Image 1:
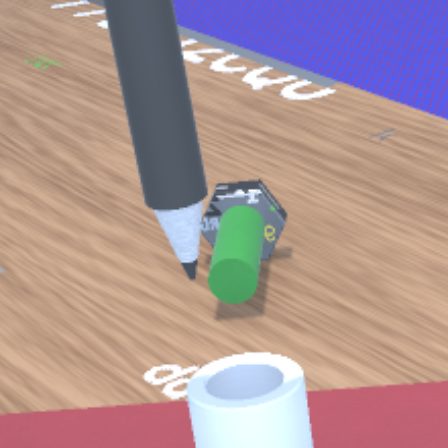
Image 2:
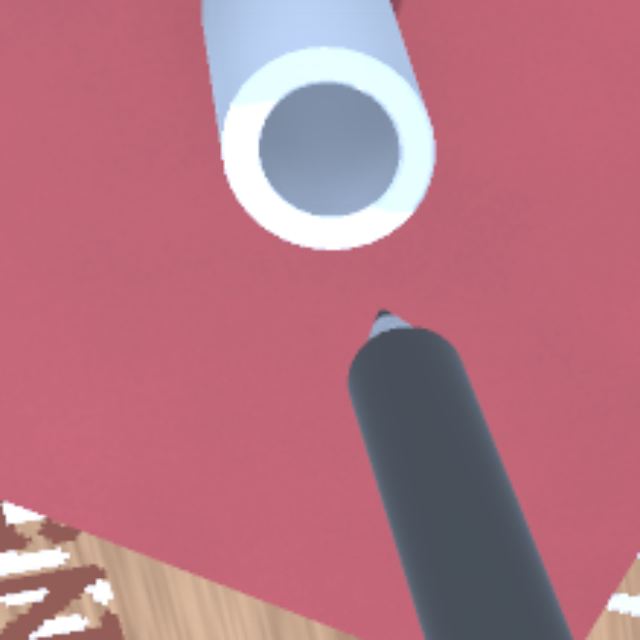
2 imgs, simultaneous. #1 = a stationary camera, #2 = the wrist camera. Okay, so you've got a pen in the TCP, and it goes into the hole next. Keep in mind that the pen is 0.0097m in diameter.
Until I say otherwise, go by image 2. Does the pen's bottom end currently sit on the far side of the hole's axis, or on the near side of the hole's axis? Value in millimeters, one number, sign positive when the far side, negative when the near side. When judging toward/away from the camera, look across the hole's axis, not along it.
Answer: 9.3

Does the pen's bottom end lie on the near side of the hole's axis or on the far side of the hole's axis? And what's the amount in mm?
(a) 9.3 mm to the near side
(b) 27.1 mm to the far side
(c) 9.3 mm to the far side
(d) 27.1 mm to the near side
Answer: c

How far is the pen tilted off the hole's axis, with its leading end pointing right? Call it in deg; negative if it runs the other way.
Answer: -2

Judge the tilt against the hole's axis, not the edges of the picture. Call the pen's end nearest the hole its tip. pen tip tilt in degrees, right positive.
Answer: -2
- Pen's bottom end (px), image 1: [192, 278]
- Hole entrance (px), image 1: [244, 379]
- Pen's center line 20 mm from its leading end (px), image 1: [169, 158]
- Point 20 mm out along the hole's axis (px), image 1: [226, 263]
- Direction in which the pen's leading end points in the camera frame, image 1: [0.14, 0.82, 0.55]
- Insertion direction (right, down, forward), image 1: [0.12, 0.84, 0.53]
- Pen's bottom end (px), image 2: [383, 314]
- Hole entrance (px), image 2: [330, 152]
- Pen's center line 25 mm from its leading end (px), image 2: [427, 440]
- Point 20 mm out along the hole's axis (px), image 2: [351, 240]
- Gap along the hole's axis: 15.1 mm
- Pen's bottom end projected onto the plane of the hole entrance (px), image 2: [366, 246]
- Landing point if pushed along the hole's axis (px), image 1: [206, 363]

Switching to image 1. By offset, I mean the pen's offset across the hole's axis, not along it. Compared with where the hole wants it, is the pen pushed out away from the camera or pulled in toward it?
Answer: Pushed out

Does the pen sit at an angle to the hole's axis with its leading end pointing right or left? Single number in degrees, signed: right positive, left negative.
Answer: 2

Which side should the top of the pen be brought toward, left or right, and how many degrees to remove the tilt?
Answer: Right, 2°
